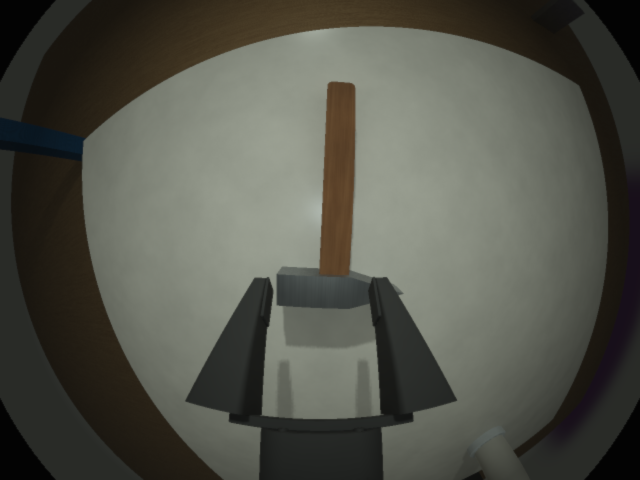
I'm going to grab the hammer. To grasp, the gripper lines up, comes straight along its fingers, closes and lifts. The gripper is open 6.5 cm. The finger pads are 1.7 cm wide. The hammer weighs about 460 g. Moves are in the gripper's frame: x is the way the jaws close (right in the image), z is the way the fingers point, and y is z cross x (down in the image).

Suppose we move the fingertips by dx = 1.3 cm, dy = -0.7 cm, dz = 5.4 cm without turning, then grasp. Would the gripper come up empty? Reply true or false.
false

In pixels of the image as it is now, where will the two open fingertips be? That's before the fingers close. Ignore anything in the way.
(296, 220) and (377, 220)

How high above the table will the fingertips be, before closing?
1.1 cm
